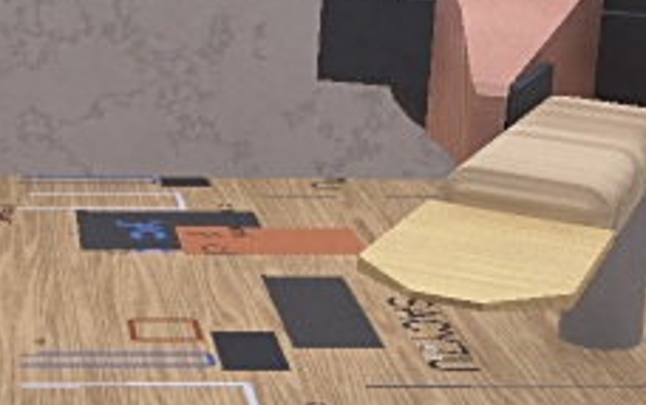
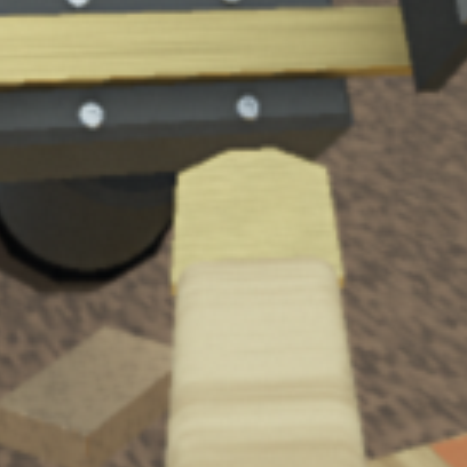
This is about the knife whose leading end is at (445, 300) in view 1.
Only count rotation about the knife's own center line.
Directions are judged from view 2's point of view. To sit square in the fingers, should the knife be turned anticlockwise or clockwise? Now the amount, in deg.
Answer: clockwise, 3°
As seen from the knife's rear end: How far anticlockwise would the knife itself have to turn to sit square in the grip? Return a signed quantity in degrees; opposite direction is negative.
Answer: -3
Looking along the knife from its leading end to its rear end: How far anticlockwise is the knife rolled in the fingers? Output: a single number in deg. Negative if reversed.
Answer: -3
